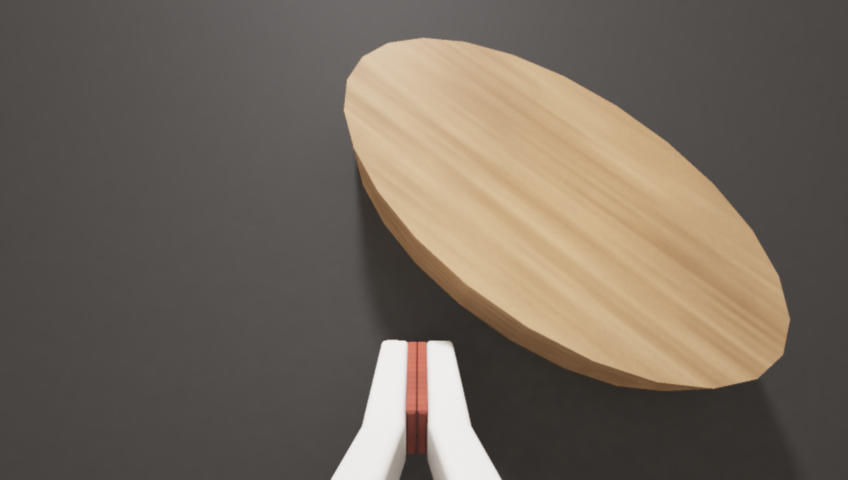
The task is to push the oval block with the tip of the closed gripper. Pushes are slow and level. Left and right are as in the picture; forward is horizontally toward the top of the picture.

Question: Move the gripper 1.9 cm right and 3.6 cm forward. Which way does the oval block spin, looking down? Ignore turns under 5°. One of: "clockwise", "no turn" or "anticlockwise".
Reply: clockwise

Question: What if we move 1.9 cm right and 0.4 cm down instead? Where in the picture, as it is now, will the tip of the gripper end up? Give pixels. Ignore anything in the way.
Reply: (487, 361)
